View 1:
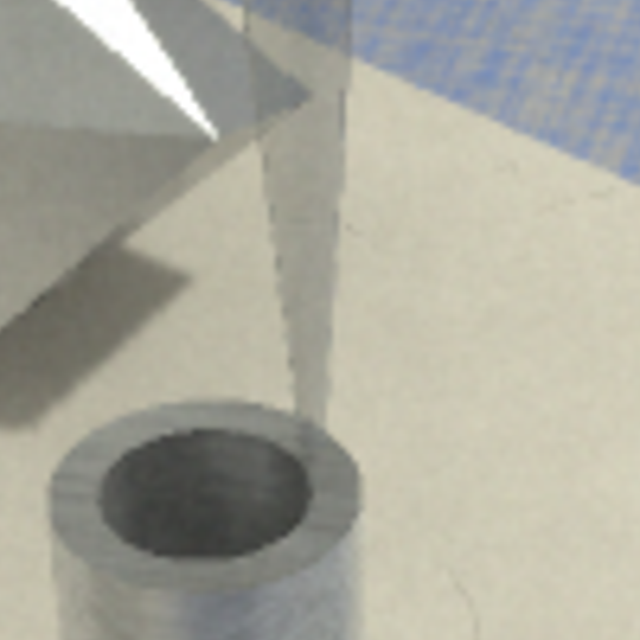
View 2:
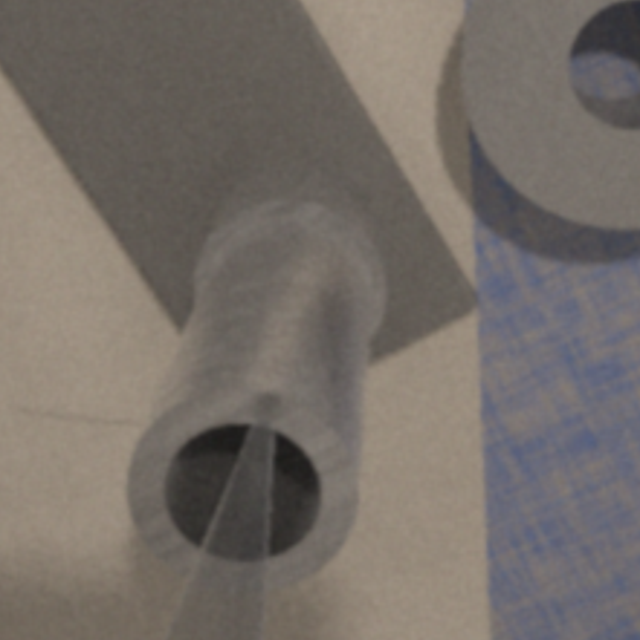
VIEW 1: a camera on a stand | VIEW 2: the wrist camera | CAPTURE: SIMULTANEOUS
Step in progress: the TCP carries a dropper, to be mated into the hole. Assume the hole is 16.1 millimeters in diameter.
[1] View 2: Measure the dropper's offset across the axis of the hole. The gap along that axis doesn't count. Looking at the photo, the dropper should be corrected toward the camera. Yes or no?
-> No
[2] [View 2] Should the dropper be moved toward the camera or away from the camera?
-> away from the camera
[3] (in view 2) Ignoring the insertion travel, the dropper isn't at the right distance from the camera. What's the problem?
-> It's too close to the camera.
